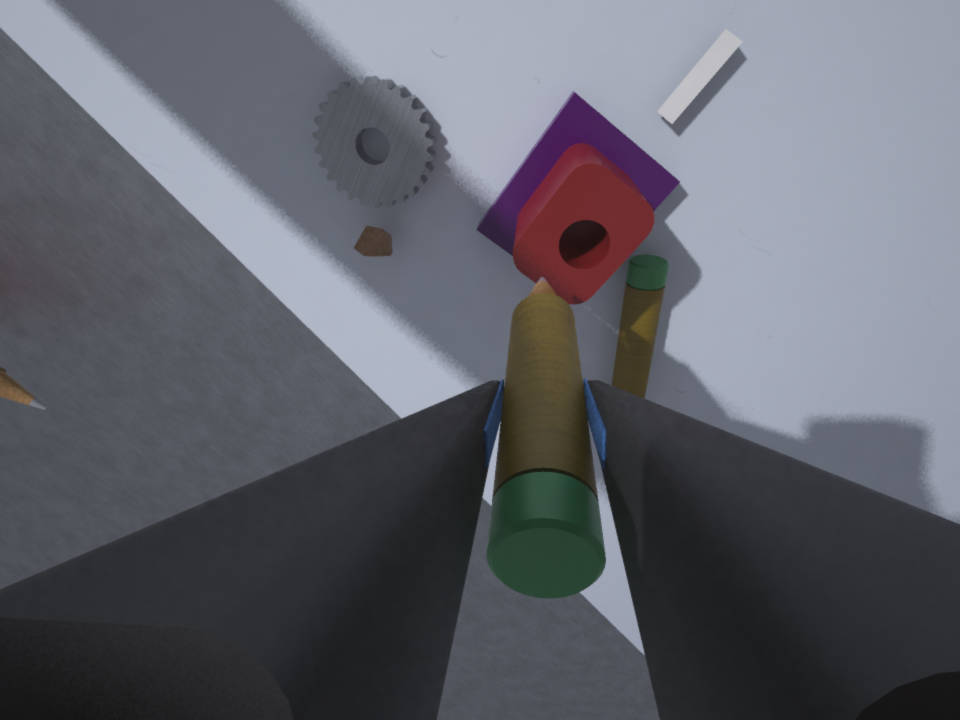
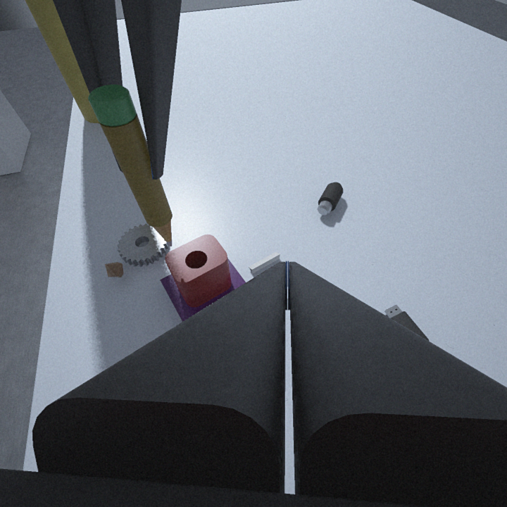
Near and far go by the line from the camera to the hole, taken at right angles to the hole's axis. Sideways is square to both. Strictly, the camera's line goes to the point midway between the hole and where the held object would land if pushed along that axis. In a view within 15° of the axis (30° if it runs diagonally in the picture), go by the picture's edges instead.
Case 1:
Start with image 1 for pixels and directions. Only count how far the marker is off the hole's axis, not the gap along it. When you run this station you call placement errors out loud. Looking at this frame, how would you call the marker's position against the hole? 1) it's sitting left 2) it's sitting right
1
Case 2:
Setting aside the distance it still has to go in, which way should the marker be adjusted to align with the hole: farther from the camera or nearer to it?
Nearer
